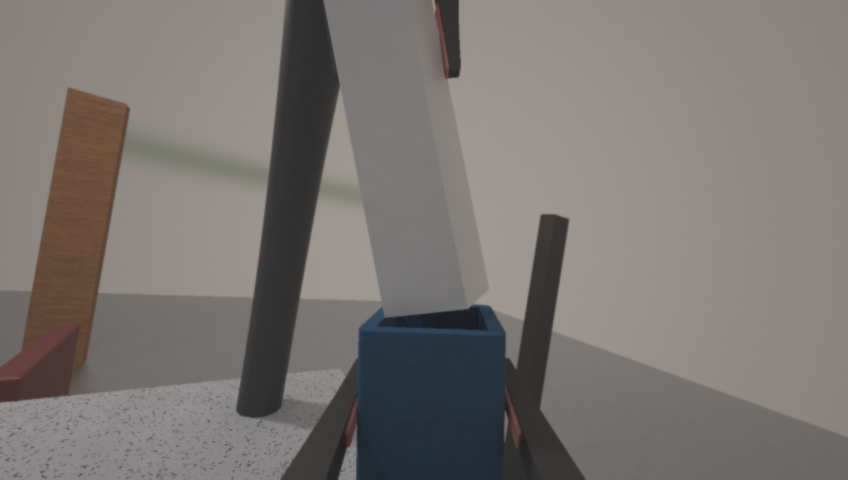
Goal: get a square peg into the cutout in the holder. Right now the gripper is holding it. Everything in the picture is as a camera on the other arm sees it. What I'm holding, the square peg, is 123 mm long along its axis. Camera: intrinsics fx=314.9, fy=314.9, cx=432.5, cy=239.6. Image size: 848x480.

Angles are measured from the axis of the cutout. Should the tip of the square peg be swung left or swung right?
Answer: It should be swung left.
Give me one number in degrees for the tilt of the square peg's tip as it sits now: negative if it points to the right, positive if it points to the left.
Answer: -12°
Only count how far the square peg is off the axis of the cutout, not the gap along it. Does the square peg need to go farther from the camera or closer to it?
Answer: Closer to the camera, by 3.0 mm.
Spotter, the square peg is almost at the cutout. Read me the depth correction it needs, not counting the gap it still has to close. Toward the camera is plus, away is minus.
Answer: +3.0 mm
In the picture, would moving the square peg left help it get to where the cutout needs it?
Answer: Yes
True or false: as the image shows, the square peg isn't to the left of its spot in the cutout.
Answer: True
